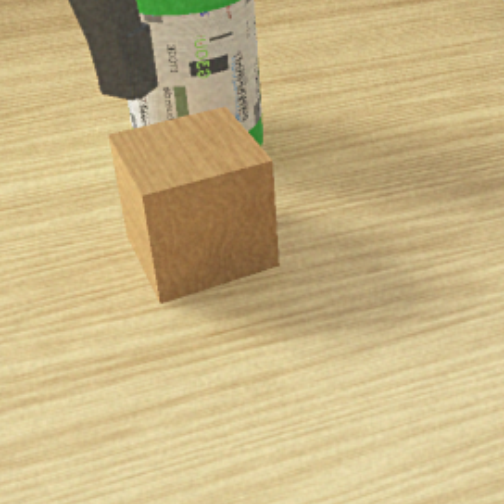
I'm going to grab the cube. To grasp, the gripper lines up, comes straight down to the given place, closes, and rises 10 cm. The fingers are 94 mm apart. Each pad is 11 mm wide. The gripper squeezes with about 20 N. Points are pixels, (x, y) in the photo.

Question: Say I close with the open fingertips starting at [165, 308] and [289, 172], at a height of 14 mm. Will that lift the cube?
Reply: No.
